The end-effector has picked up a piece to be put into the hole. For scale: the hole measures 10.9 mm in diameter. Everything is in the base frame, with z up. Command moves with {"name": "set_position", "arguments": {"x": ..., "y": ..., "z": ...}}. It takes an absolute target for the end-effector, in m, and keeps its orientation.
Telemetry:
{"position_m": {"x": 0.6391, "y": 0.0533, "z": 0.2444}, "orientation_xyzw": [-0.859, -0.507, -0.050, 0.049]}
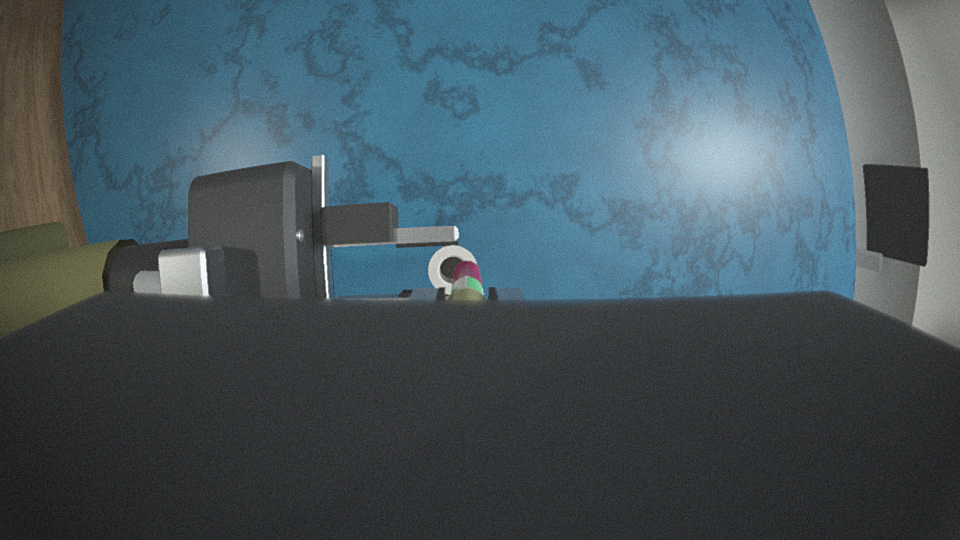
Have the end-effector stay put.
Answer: {"name": "set_position", "arguments": {"x": 0.6391, "y": 0.0533, "z": 0.2444}}
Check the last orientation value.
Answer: [-0.859, -0.507, -0.050, 0.049]
